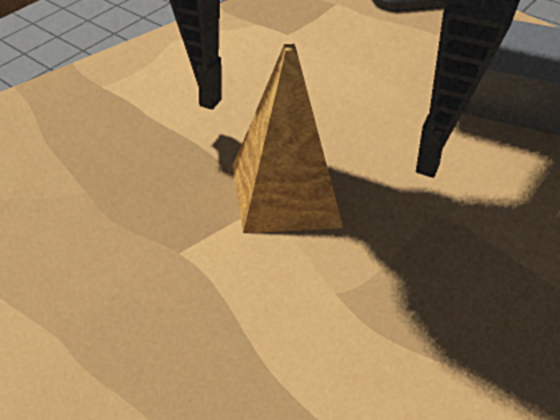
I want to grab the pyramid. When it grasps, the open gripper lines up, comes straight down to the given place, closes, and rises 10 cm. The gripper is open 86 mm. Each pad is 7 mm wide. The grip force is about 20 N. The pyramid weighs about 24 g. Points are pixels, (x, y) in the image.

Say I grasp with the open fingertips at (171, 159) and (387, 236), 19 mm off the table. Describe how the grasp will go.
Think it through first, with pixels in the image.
Way in: clear.
The fingers overlap it by 9 mm from their tips.
They meet a corner or a slope.
That's too steep for friction to hold.
Answer: It slips out as the fingers close.
